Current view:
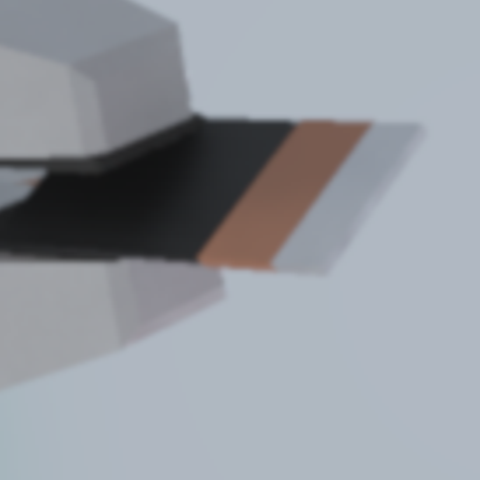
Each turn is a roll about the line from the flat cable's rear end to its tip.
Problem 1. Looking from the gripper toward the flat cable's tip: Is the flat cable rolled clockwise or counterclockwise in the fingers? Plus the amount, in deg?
Clockwise, 25 deg
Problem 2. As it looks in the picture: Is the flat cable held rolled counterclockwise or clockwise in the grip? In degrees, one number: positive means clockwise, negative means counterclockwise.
-25
